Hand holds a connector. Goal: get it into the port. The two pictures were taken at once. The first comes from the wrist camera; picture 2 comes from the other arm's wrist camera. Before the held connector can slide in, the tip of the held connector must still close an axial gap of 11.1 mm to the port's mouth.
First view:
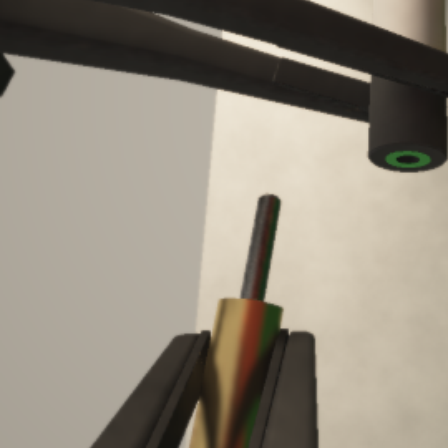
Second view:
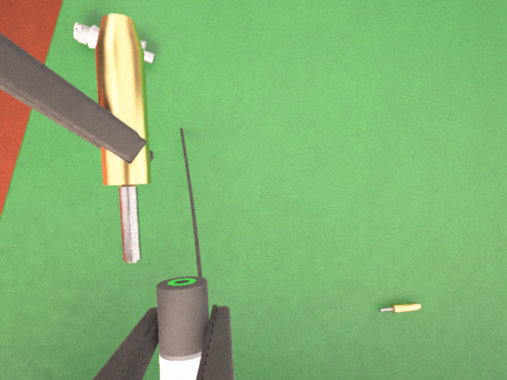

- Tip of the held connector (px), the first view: [270, 196]
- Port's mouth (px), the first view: [407, 159]
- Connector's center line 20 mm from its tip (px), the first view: [248, 317]
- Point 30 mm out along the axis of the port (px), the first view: [406, 324]
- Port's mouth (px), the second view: [182, 281]
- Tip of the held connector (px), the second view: [132, 261]
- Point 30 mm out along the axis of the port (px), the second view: [177, 184]
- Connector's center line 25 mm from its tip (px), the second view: [126, 153]
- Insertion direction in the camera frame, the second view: [0.06, 1.00, -0.03]
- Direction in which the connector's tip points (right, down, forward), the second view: [0.04, 1.00, 0.04]
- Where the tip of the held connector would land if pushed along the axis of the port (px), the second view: [134, 309]
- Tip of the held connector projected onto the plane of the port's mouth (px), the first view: [276, 136]

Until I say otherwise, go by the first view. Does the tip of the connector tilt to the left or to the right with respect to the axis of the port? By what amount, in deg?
4° right

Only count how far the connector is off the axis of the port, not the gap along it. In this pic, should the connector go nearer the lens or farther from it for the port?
Farther

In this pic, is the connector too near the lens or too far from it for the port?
Too near

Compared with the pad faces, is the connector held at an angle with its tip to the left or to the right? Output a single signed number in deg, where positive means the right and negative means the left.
+7

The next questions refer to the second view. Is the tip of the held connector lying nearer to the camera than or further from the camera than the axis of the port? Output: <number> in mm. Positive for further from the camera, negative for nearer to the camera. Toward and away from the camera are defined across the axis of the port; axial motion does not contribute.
-22

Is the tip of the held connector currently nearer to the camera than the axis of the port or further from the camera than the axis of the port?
Nearer
